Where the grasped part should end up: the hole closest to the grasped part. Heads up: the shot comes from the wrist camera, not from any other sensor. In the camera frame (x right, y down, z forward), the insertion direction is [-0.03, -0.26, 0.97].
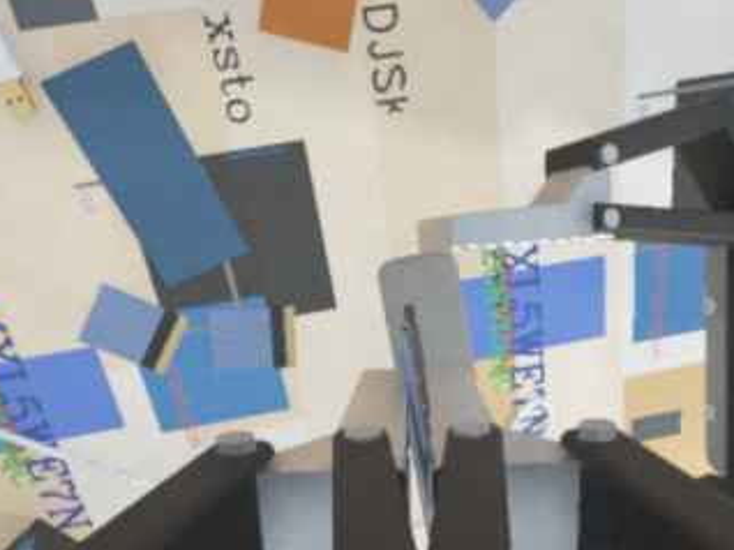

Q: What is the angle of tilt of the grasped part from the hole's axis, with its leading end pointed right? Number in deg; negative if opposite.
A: 0

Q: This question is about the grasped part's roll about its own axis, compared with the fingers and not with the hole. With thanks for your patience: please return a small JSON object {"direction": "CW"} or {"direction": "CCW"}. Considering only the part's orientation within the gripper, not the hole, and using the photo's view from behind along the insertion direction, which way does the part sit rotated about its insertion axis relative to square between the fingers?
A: {"direction": "CCW"}

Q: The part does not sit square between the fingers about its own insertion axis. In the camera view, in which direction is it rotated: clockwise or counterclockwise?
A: Counterclockwise
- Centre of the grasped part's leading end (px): [417, 392]
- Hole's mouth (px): [419, 367]
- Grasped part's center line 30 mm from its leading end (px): [417, 430]
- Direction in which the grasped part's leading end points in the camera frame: [-0.03, -0.26, 0.97]
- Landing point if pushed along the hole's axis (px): [417, 369]
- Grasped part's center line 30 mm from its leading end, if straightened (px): [417, 430]
